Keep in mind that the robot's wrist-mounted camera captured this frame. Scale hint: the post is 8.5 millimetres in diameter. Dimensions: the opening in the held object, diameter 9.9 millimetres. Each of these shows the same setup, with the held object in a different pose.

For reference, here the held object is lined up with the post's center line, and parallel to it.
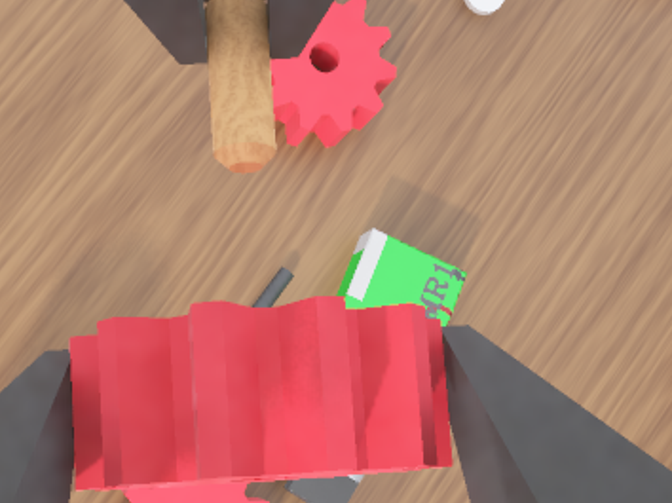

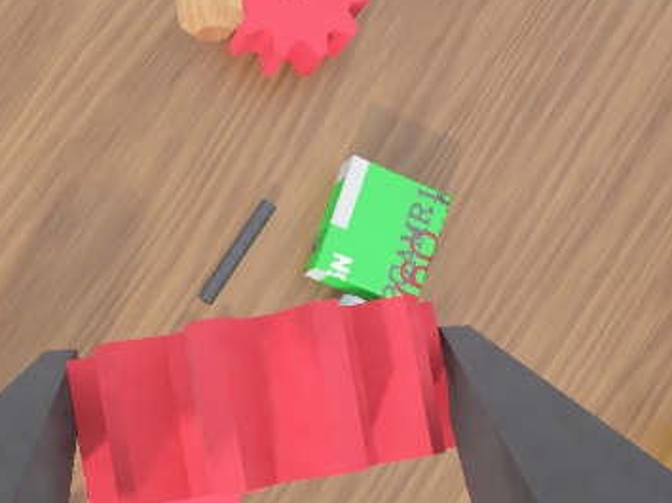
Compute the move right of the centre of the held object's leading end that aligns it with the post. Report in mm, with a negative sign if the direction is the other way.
-0.5

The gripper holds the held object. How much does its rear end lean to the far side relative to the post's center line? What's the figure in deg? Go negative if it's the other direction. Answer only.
2
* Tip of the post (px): [212, 33]
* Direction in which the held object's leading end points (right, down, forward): [-0.17, -0.98, 0.05]
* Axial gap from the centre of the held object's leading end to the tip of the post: 39.1 mm

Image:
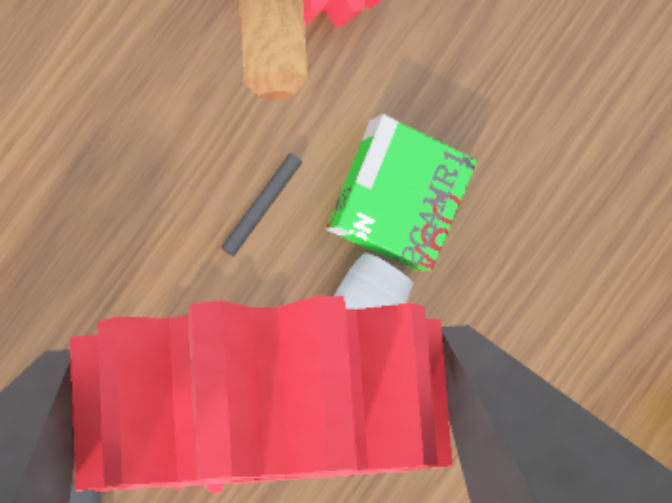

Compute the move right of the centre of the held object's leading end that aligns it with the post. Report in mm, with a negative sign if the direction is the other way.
4.6

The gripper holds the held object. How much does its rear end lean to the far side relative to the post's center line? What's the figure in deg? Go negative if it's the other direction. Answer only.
-8
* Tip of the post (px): [276, 95]
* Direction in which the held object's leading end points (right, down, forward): [-0.06, -0.99, 0.11]
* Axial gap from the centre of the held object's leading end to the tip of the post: 31.9 mm

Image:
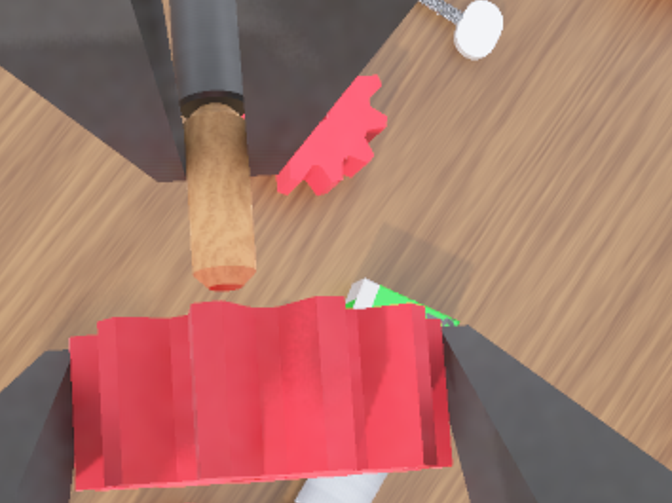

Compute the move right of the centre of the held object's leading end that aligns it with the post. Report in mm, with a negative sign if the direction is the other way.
-3.6

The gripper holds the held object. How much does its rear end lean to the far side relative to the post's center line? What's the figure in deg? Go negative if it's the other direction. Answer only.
0
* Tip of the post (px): [225, 287]
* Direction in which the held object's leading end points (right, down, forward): [-0.06, -0.99, 0.11]
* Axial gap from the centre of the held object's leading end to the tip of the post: 6.6 mm

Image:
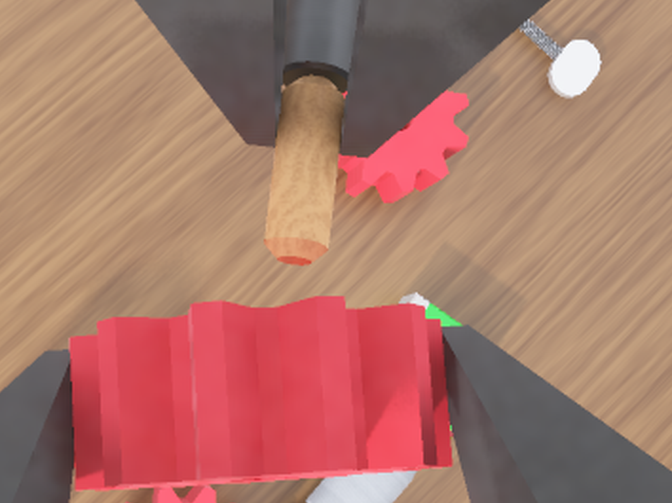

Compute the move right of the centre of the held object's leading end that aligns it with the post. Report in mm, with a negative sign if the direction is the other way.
3.9

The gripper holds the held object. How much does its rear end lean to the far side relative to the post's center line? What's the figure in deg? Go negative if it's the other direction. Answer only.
0
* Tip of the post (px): [294, 260]
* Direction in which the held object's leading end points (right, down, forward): [-0.06, -0.99, 0.11]
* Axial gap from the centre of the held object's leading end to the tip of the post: 9.9 mm

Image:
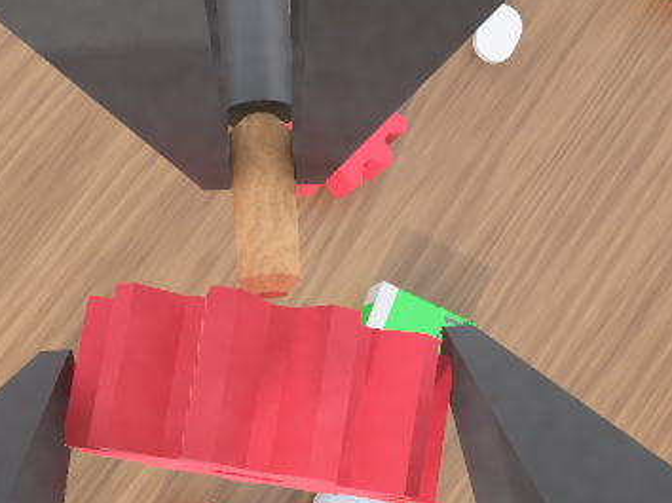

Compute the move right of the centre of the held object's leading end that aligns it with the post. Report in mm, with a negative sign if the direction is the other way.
0.3

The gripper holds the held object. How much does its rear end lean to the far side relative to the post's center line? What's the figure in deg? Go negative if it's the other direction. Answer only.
-1
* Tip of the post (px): [270, 295]
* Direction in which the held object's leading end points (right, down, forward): [0.15, -0.98, 0.13]
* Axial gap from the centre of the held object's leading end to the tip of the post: 5.5 mm

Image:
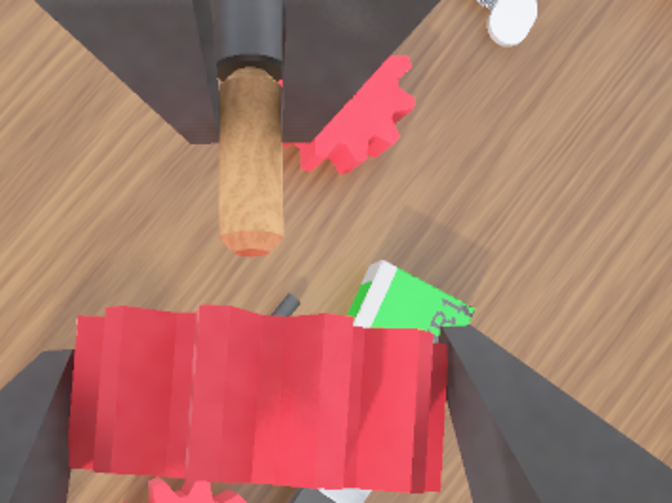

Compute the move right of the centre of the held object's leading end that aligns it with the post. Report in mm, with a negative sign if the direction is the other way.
-1.5

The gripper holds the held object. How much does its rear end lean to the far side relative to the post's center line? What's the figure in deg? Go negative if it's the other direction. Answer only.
1
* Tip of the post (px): [251, 252]
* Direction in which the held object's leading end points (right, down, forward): [0.07, -1.00, 0.07]
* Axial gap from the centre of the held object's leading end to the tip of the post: 10.9 mm

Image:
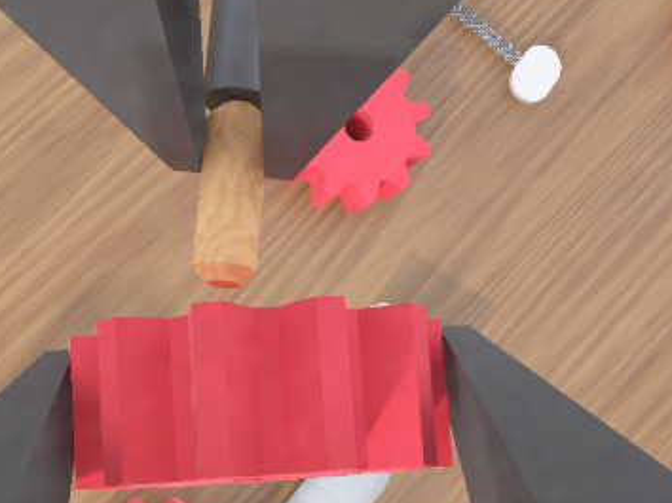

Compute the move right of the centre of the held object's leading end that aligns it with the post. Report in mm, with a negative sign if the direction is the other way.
-5.0

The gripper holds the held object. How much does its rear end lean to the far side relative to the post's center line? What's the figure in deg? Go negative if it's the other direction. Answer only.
0
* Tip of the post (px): [222, 284]
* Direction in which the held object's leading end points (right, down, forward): [-0.06, -0.99, 0.11]
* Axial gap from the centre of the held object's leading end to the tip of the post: 6.2 mm
